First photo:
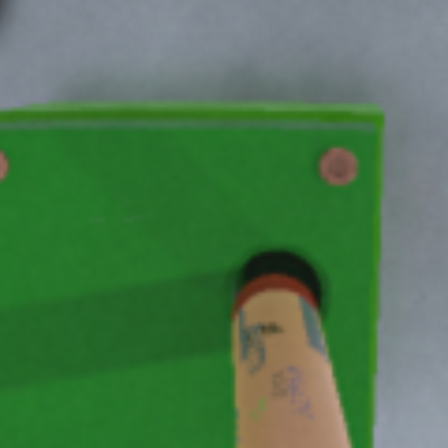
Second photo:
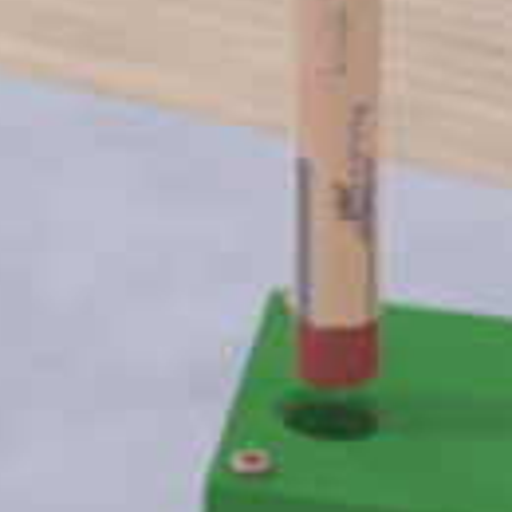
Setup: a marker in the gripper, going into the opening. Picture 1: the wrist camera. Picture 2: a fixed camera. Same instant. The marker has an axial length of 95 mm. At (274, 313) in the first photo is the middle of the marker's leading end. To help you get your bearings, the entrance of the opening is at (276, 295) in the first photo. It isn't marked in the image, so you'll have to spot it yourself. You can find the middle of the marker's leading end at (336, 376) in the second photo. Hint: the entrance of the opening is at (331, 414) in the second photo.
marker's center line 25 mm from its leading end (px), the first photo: (281, 366)
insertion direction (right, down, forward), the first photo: [0.07, -0.36, 0.93]
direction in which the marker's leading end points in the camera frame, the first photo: [-0.02, -0.45, 0.89]
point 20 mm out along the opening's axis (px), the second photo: (343, 286)
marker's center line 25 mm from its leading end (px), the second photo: (336, 206)
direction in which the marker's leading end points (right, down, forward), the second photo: [0.03, 0.92, 0.40]
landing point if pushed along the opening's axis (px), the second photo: (334, 409)
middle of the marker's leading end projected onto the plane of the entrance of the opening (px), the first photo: (276, 306)

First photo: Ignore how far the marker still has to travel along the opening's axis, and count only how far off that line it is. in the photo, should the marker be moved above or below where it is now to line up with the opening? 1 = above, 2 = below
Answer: 1

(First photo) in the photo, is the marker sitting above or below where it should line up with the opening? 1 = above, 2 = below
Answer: 2

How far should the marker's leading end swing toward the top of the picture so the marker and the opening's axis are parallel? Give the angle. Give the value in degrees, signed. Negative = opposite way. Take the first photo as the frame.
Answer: -6

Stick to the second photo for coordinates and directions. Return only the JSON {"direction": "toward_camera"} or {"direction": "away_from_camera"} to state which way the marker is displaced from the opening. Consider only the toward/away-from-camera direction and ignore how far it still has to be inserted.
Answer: {"direction": "away_from_camera"}

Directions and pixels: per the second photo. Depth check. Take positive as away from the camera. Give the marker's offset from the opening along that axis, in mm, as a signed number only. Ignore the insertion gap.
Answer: +1.8
